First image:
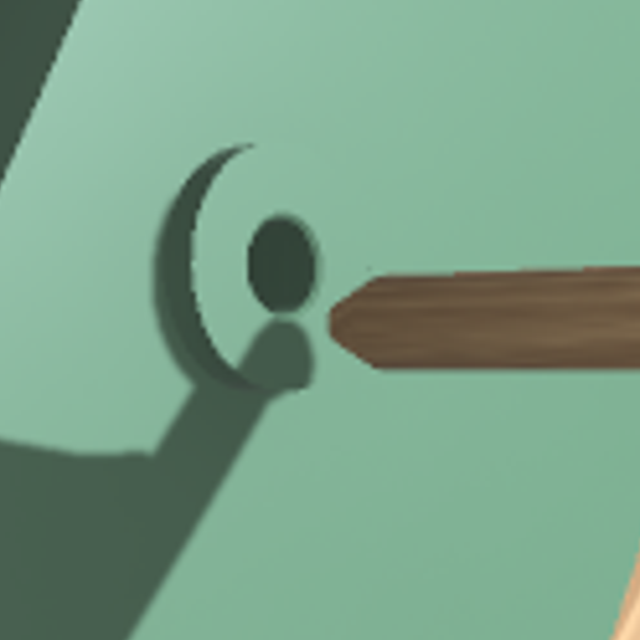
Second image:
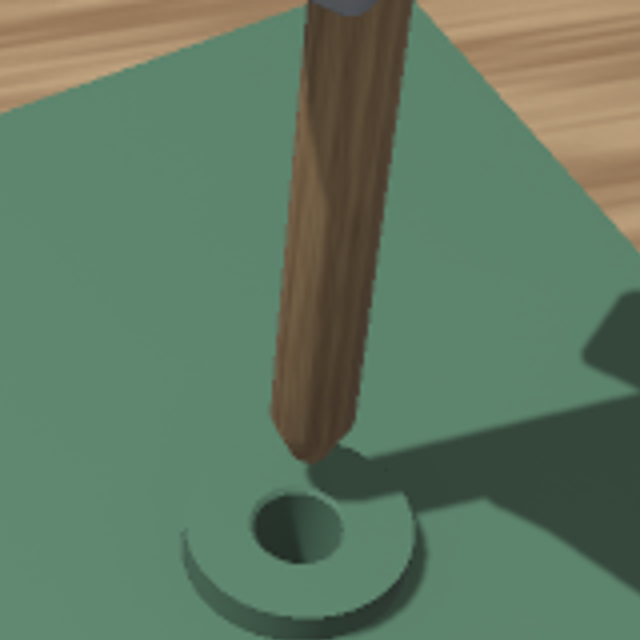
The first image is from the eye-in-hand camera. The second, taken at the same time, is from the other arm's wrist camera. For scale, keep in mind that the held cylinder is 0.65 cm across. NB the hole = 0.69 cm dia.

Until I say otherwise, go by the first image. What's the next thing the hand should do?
Tilt the held cylinder's back end 3 deg toward the camera, pivoting on its leading end. Shift the held cylinder 0.42 cm up in the image and 0.18 cm toward the camera. Then guide it straight in.
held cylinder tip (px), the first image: (340, 323)
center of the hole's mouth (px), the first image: (285, 266)
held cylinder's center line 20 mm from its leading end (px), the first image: (576, 319)
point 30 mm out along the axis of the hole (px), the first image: (631, 238)
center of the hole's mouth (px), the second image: (299, 524)
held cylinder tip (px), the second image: (308, 449)
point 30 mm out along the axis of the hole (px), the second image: (349, 225)
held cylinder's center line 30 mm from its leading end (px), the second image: (346, 119)
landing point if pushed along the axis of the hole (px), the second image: (303, 479)
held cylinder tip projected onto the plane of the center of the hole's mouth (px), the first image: (306, 324)
